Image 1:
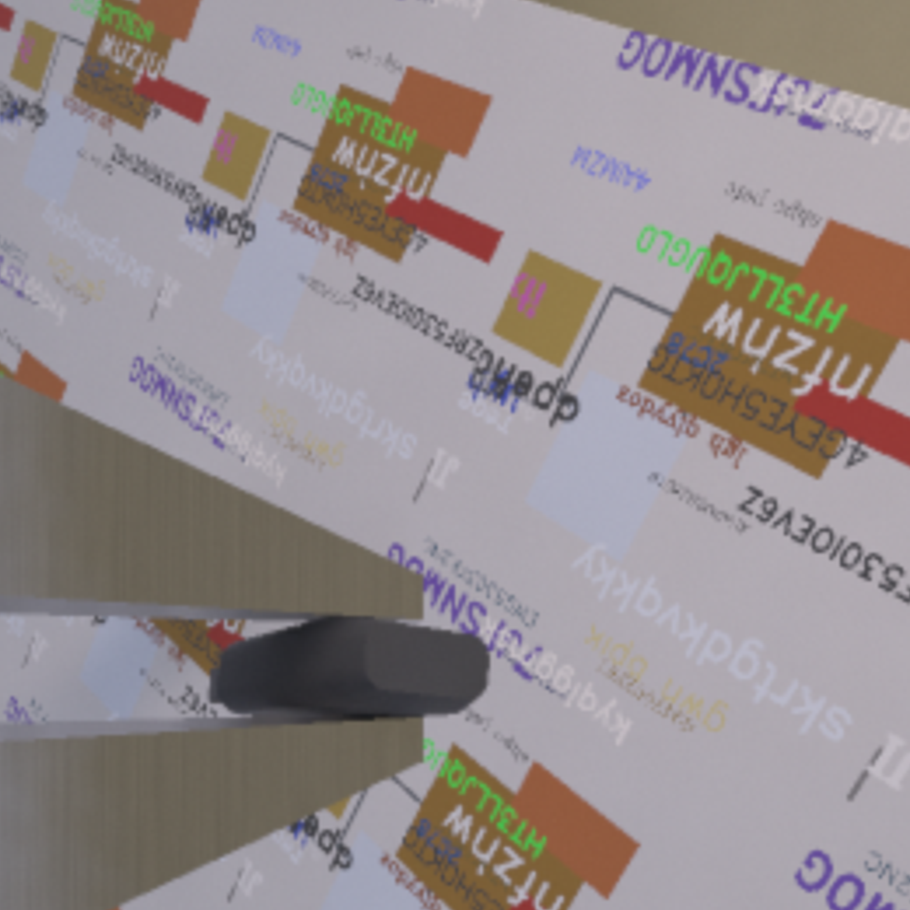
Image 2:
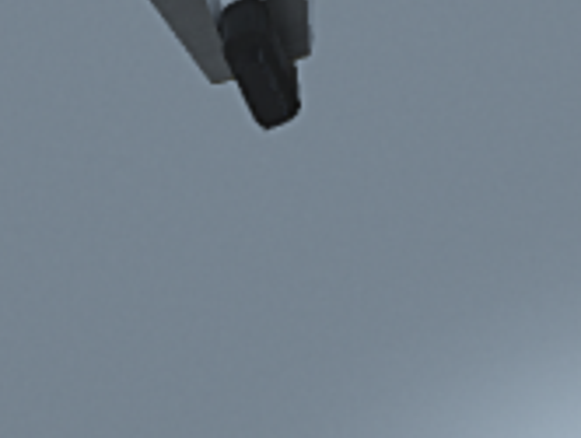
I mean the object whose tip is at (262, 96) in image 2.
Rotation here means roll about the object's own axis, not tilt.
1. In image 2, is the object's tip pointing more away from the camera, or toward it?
Toward
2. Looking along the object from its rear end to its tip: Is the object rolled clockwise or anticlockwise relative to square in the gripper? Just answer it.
Clockwise
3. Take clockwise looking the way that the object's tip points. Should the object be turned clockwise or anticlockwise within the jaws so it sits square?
Anticlockwise
